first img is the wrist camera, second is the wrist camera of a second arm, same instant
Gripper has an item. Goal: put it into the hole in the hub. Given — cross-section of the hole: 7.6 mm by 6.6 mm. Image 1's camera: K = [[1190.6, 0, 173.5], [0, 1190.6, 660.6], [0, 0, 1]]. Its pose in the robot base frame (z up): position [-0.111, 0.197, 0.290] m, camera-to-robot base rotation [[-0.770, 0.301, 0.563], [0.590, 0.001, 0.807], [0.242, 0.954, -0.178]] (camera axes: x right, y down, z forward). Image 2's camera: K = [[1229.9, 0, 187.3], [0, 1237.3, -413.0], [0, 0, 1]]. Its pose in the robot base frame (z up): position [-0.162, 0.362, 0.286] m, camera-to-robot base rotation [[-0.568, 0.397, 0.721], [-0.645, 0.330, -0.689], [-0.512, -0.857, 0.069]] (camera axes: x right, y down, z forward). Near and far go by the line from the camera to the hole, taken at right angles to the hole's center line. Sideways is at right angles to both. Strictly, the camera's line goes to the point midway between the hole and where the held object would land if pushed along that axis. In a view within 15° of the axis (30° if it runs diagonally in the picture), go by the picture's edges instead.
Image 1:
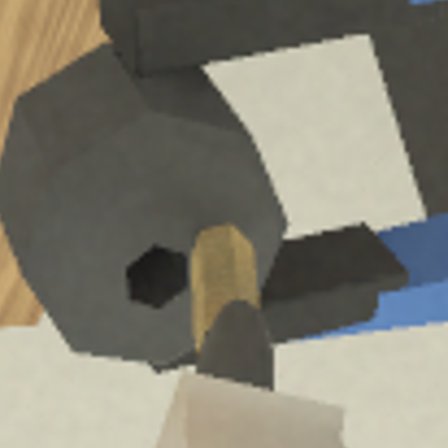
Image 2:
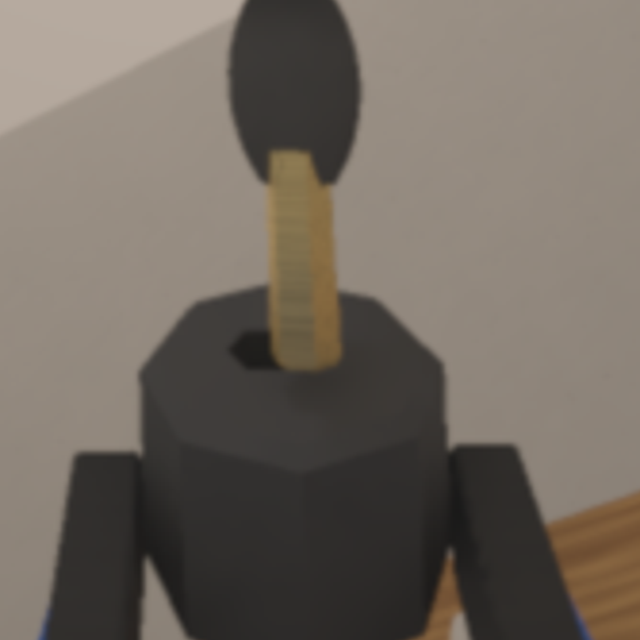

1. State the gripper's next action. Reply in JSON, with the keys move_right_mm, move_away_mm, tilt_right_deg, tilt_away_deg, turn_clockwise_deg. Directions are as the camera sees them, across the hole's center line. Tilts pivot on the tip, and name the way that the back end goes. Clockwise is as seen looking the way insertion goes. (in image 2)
{"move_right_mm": -3.8, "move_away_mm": 6.3, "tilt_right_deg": 0, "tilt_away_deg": -16, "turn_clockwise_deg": -18}
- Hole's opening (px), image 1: x=157, y=277
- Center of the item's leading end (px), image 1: x=221, y=248
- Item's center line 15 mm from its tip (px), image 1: x=227, y=332
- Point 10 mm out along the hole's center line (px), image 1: x=185, y=329
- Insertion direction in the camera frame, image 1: [-0.29, -0.73, 0.62]
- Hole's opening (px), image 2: x=266, y=348
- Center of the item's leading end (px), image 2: x=306, y=362
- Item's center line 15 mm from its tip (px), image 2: x=298, y=182
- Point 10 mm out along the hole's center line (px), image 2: x=262, y=244
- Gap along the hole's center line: 2.4 mm
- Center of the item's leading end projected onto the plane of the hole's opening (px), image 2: x=307, y=389
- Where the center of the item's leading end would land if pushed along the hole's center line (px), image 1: x=214, y=236
